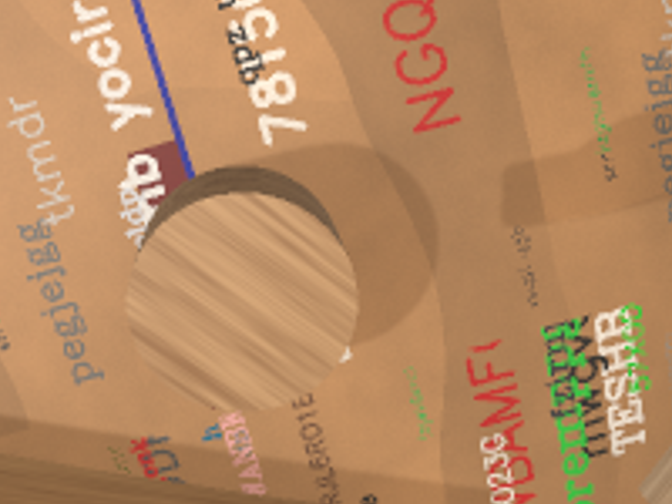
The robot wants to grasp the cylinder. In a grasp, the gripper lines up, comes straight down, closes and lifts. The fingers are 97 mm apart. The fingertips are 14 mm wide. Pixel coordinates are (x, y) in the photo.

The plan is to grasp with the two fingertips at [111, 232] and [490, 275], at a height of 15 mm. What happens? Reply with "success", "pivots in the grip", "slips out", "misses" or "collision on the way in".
success
